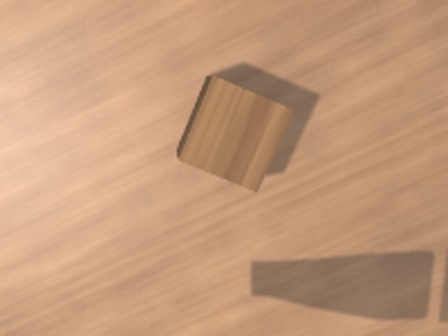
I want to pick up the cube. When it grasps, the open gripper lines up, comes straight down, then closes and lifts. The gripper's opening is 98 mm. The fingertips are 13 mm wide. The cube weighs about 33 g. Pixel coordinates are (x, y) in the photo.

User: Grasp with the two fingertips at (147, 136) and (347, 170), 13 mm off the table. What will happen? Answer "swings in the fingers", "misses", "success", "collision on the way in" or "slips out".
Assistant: success
